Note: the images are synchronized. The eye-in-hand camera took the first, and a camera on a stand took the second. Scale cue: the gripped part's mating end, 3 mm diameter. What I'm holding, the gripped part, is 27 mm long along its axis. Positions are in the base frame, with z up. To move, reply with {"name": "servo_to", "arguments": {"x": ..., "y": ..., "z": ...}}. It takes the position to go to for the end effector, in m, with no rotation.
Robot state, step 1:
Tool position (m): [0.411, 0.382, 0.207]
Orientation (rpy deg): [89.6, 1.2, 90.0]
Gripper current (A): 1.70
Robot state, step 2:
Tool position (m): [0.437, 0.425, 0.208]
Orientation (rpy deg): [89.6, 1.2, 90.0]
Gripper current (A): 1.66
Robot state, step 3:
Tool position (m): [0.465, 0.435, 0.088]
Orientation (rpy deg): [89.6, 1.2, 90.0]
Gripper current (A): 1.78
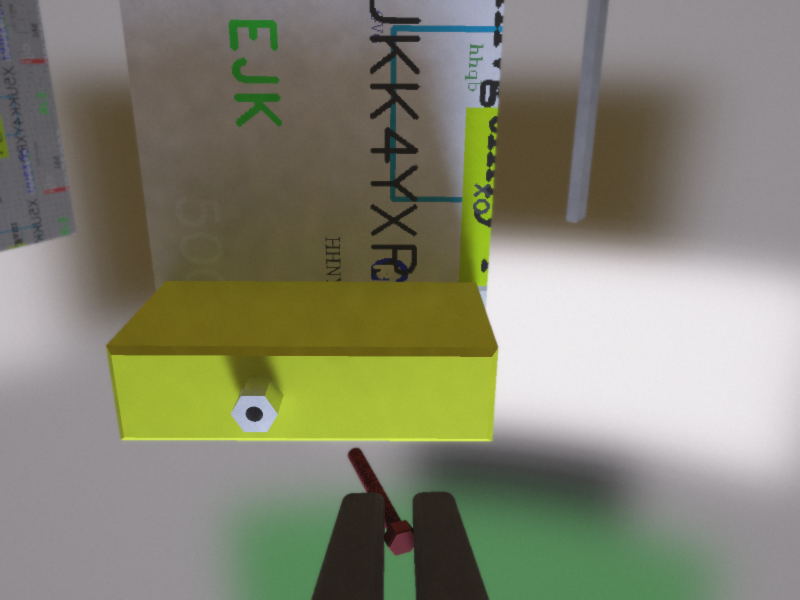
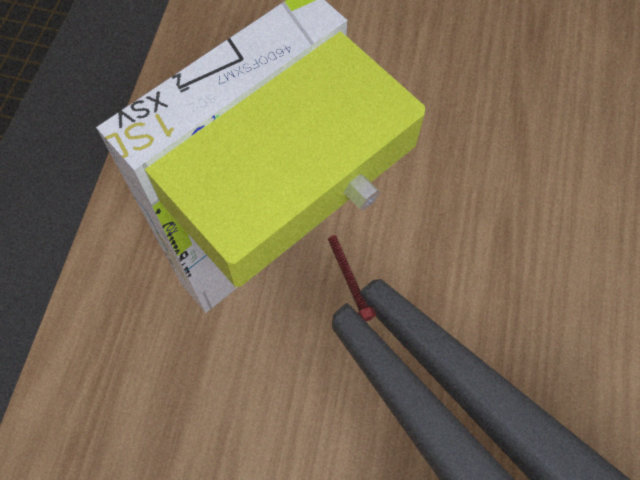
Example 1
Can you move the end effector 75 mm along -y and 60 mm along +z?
{"name": "servo_to", "arguments": {"x": 0.465, "y": 0.360, "z": 0.148}}
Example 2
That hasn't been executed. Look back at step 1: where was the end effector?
[0.411, 0.382, 0.207]
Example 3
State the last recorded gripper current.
1.78 A
